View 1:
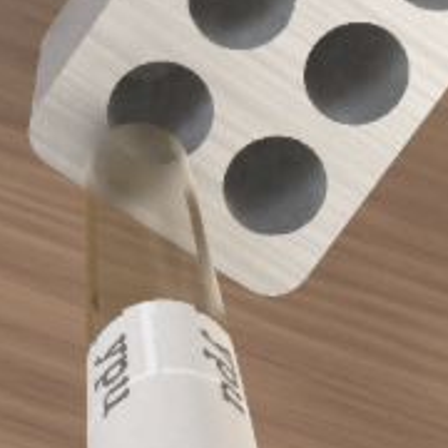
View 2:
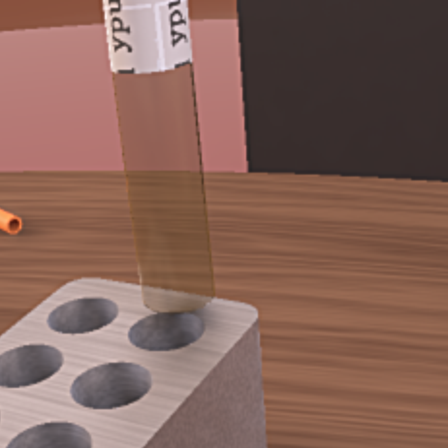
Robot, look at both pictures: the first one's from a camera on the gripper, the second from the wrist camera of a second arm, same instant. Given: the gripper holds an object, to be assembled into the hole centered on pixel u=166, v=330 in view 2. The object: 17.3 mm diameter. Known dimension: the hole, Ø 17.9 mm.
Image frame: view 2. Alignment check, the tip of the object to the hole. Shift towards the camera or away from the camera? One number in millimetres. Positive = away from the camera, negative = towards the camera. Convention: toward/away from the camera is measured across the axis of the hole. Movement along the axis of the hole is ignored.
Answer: -8.9
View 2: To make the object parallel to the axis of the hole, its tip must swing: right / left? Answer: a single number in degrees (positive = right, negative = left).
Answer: 0
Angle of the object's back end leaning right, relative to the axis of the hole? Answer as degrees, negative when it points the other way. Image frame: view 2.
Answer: 0
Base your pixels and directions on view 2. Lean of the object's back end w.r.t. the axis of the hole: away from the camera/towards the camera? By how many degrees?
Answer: away, 3 deg
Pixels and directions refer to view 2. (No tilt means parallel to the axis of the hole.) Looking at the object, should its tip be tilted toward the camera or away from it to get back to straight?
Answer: away
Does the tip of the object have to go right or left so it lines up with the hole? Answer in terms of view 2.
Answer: left
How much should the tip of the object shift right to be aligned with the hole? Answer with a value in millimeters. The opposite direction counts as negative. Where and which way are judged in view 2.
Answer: -3.9
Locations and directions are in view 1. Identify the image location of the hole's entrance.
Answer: (160, 112)
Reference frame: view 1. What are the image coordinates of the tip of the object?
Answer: (136, 169)
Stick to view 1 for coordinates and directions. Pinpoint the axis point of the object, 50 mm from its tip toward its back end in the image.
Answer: (157, 336)
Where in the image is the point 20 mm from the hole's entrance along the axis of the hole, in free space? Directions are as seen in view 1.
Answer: (169, 154)
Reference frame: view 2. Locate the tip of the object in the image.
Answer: (179, 299)
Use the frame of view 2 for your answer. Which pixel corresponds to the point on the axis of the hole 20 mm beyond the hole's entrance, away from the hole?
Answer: (156, 252)
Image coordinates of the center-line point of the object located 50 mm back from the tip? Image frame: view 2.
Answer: (155, 94)
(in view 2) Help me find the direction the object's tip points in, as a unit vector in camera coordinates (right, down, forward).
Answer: [0.06, 0.83, 0.56]
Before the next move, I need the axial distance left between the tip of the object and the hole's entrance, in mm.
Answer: 2.8 mm
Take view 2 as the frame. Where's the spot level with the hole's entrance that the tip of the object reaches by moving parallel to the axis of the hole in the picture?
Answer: (180, 310)
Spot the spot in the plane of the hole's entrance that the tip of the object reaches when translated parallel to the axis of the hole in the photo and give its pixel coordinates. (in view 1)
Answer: (135, 163)
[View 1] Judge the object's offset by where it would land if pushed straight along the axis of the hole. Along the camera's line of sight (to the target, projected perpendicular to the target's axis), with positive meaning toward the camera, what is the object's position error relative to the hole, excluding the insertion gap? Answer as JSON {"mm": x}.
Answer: {"mm": -8.1}
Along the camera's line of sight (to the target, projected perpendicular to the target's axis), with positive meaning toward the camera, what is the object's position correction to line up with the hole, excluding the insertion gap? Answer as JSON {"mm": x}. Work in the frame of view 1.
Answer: {"mm": 8.1}
